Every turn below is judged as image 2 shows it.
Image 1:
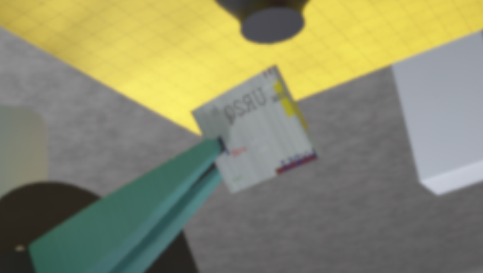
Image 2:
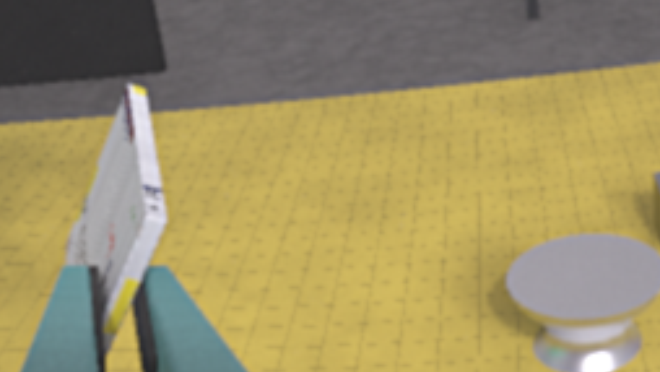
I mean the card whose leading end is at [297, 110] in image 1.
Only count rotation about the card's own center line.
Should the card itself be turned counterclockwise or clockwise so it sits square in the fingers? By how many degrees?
counterclockwise, 17.7°

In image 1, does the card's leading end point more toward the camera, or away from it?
toward
